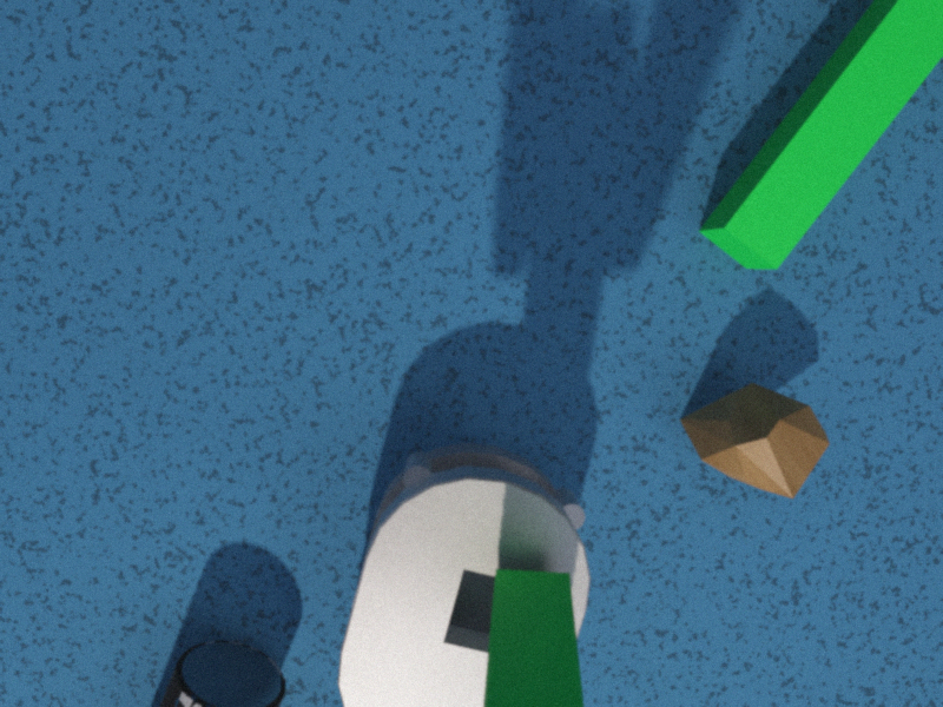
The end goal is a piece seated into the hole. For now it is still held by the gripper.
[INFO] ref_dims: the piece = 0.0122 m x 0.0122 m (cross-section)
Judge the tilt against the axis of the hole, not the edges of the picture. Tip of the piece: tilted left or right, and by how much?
Right by 8°
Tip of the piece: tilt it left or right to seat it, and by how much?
Left by 8°
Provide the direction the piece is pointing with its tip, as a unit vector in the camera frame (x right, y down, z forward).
[0.09, -0.21, 0.97]
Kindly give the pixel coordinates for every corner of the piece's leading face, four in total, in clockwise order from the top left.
(495, 569), (569, 572), (567, 638), (494, 634)
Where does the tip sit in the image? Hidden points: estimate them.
(531, 604)
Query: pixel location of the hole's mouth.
(492, 615)
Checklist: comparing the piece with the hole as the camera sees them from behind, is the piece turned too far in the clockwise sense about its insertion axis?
No
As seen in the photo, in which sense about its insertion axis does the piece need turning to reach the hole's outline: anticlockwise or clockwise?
clockwise
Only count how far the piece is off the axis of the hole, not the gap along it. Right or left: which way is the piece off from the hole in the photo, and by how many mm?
Right, 7.0 mm
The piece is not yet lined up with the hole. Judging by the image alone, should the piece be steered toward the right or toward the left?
Toward the left
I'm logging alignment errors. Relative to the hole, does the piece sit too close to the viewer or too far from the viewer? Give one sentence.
It sits too close to the viewer.
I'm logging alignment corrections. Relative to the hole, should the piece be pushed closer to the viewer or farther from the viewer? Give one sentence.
It should be pushed farther from the viewer.
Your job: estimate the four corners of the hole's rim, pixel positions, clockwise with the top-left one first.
(463, 569), (541, 587), (520, 660), (442, 642)
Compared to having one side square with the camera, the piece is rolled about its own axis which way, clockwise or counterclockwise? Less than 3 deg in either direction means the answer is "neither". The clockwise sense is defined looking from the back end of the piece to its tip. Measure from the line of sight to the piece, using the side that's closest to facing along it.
neither
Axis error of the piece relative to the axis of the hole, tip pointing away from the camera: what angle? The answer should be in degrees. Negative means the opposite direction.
-3
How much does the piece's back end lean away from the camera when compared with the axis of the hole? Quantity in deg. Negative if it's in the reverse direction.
3
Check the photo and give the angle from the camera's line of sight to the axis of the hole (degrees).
29 deg
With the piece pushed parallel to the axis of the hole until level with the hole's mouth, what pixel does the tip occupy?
(529, 595)
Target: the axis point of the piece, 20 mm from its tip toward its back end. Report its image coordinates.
(532, 684)
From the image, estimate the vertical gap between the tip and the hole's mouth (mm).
3.0 mm
